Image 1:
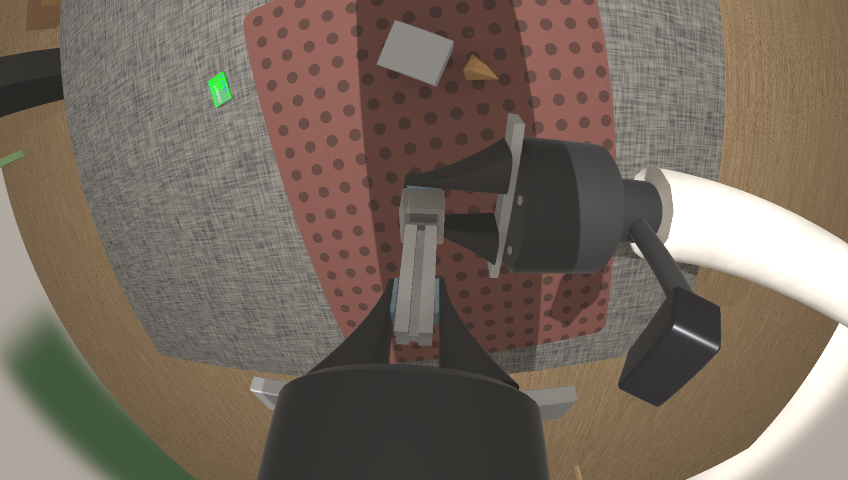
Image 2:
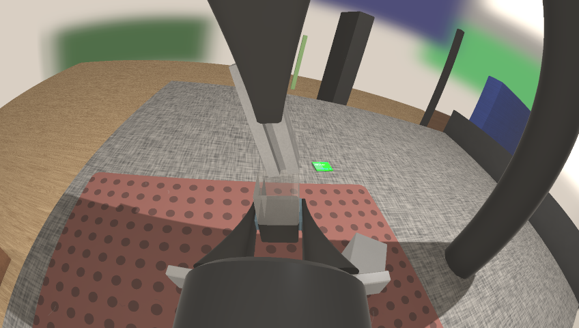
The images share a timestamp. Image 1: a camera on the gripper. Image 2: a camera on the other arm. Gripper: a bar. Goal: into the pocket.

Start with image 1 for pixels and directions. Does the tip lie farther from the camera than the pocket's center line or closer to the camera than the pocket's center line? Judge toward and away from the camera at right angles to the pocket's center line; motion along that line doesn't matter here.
Closer

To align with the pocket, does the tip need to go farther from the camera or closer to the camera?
Farther

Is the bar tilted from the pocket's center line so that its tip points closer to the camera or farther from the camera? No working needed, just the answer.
Closer

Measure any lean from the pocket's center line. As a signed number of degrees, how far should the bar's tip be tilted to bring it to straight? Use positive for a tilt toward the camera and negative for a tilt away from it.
-13°

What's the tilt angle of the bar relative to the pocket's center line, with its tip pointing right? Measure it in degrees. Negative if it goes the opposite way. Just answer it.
0

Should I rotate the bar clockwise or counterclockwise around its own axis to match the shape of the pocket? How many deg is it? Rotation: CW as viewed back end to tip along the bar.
Counterclockwise, 1°
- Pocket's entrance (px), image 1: (421, 227)
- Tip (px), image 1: (421, 234)
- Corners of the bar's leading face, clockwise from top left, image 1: (405, 224), (437, 225), (436, 244), (406, 243)
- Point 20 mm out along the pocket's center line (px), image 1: (420, 251)
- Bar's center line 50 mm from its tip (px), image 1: (414, 330)
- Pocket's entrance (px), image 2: (277, 183)
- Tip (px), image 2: (284, 165)
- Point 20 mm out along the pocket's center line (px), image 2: (275, 152)
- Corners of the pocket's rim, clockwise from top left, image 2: (264, 174), (292, 174), (291, 194), (260, 193)
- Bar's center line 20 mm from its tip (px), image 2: (273, 130)
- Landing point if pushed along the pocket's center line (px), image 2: (285, 184)
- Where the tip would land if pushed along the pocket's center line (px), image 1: (422, 220)
